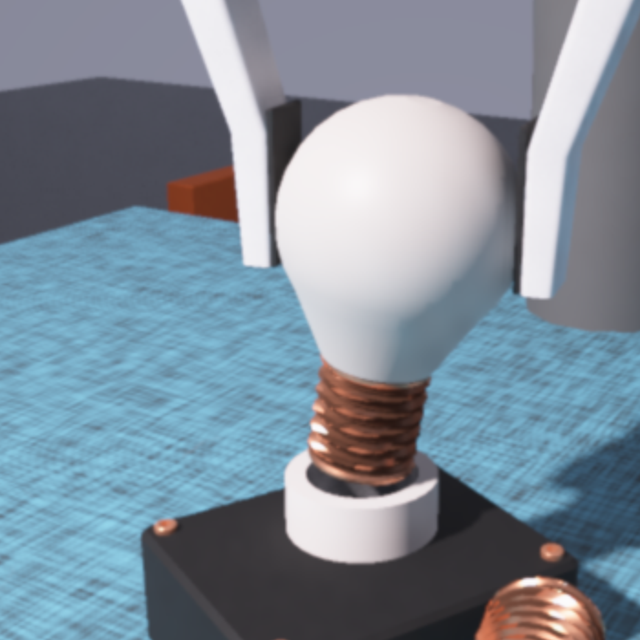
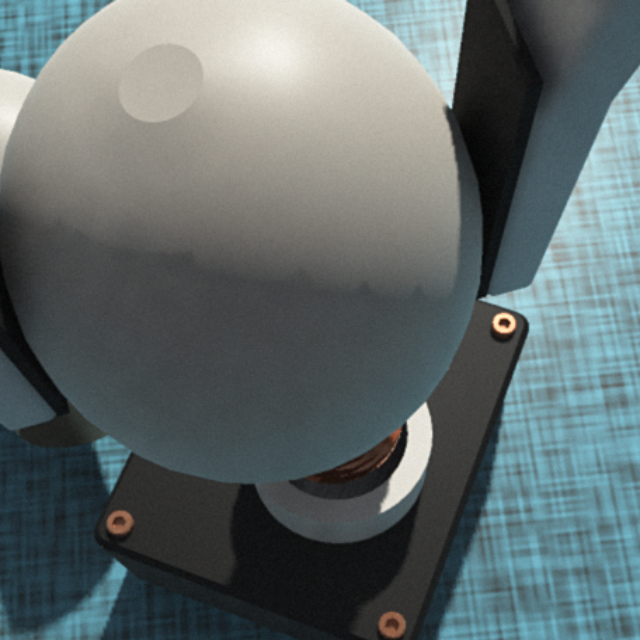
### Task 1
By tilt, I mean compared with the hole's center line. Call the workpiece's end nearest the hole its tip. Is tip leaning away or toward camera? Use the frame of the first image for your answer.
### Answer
away

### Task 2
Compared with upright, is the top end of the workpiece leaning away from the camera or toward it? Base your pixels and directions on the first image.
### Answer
toward

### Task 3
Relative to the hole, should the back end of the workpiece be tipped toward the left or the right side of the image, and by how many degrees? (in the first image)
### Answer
Toward the left side, 9.2 degrees

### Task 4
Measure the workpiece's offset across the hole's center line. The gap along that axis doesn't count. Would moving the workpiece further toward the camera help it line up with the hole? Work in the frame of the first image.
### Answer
No

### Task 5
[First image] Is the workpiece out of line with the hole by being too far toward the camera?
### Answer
Yes

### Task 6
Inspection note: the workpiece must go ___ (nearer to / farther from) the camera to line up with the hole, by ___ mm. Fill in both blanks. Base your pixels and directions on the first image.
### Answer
Farther from, 0.8 mm
